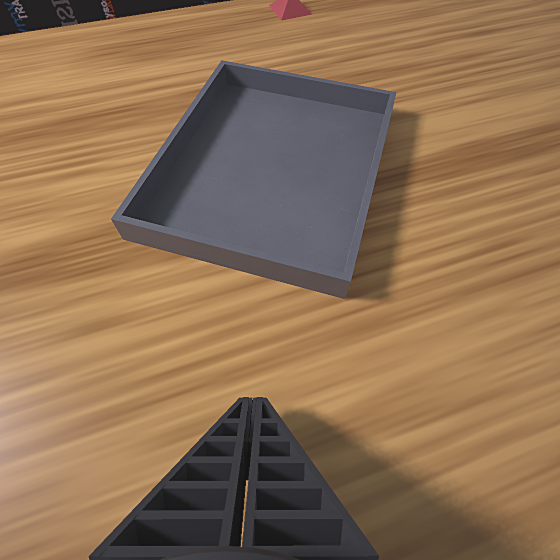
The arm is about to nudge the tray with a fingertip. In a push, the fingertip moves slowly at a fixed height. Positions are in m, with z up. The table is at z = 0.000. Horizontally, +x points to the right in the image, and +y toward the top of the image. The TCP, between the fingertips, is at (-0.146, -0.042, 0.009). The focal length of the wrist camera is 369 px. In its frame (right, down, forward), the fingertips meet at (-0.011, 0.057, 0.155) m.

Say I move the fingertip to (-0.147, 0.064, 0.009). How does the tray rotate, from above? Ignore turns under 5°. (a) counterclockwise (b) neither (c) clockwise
b

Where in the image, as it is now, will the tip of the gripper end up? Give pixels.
(258, 218)
